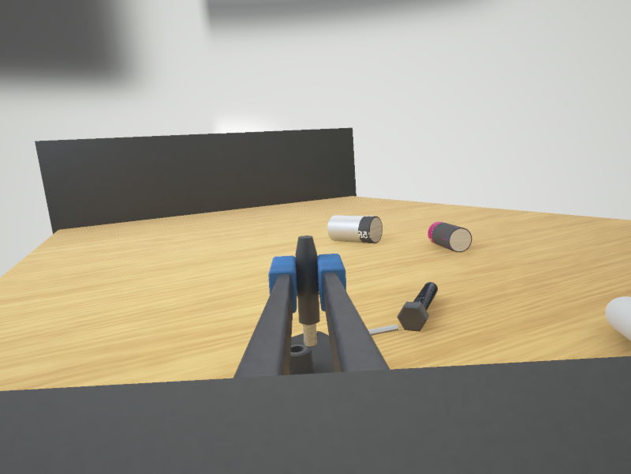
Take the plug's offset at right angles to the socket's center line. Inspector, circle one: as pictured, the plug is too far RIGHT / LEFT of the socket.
Right
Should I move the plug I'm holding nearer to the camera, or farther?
I should move it farther.
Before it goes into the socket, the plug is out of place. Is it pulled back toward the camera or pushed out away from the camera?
Pulled back
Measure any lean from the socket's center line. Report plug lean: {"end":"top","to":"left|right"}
{"end":"top","to":"right"}
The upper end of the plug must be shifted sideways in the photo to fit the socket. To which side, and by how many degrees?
Left, 1.8°
